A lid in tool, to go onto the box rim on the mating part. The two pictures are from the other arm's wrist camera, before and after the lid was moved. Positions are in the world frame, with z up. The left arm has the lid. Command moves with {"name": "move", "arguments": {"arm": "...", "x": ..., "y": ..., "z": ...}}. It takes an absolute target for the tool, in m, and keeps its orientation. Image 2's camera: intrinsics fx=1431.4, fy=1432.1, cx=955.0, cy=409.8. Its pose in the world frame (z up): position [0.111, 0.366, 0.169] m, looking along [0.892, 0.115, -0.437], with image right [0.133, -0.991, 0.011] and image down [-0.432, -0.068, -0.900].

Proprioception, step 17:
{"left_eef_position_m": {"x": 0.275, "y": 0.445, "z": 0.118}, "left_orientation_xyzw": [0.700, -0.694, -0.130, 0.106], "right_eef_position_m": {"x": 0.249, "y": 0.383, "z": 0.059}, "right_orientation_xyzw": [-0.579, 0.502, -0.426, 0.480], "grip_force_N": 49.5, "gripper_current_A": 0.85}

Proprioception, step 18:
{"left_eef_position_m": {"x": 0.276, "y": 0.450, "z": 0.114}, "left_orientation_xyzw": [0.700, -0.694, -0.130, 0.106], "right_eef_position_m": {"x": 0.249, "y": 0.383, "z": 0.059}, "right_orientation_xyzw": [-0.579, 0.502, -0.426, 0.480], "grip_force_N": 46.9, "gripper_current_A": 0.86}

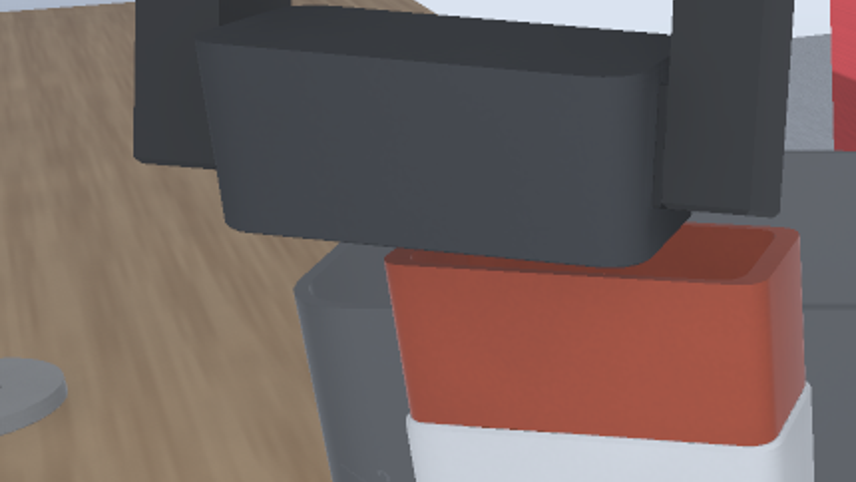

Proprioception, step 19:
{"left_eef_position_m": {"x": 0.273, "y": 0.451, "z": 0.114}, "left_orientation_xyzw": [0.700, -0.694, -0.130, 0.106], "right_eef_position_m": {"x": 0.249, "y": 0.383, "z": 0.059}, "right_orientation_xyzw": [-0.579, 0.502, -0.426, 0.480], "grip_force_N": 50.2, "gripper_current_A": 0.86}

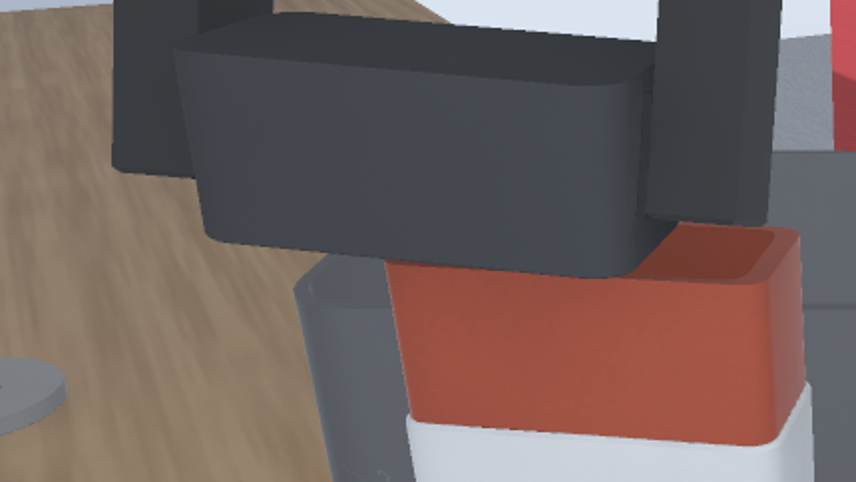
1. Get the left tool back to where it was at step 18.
{"name": "move", "arguments": {"arm": "left", "x": 0.276, "y": 0.450, "z": 0.114}}
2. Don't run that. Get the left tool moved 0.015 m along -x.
{"name": "move", "arguments": {"arm": "left", "x": 0.258, "y": 0.451, "z": 0.114}}
